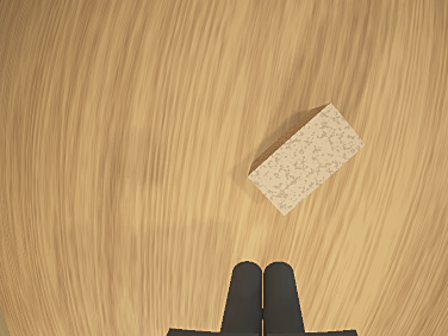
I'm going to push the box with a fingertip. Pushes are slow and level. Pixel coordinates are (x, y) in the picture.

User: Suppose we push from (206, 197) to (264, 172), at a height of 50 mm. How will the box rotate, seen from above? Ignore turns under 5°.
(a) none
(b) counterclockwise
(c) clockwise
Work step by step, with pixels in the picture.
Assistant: In the picture, it goes mostly right.
The center of mass is at (300, 154).
The push's line passes through the center of mass.
Pushing right, through the center of mass, slides it with almost no turn.
Answer: a
